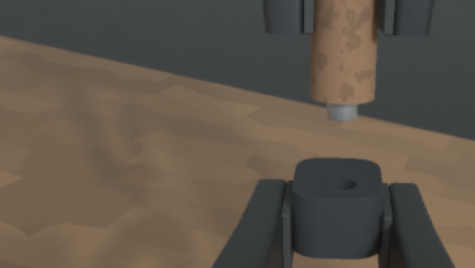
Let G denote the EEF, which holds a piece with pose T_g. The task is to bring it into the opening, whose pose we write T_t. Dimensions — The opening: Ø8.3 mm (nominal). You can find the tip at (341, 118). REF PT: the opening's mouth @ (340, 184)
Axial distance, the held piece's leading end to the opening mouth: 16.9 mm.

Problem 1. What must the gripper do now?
It's lined up and straight, so push it straight in.

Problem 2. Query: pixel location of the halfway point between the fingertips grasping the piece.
(344, 28)

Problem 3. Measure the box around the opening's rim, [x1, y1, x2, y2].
[324, 178, 357, 189]

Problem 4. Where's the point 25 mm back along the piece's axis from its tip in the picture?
(344, 10)

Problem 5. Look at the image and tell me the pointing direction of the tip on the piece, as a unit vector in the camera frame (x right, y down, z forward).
[-0.03, 0.92, 0.39]

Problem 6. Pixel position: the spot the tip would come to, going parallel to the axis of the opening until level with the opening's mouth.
(339, 183)

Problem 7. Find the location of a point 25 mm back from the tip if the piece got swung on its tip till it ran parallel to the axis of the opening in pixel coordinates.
(345, 10)

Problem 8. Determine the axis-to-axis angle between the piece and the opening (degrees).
0°
